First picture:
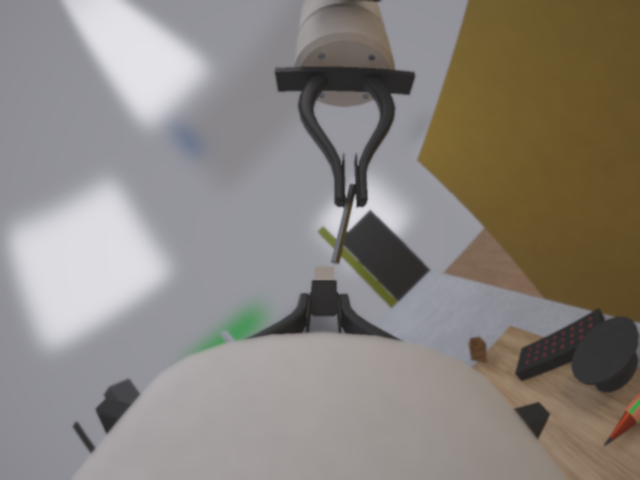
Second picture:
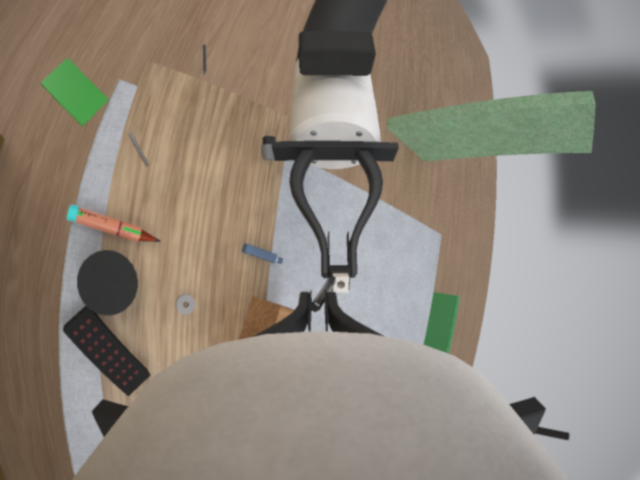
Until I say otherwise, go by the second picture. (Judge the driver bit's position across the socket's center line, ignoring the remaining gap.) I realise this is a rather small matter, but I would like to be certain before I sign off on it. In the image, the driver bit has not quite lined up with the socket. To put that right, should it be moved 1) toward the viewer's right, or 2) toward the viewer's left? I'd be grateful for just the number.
1
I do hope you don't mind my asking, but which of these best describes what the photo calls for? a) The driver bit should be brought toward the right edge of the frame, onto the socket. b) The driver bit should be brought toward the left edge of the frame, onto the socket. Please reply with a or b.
a
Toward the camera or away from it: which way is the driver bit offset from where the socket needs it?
Toward
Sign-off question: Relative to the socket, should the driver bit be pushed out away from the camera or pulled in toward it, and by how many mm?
Out away from the camera, 5 mm
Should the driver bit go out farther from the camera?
Yes
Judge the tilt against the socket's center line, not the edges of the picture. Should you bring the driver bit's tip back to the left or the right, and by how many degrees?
The left, 13°
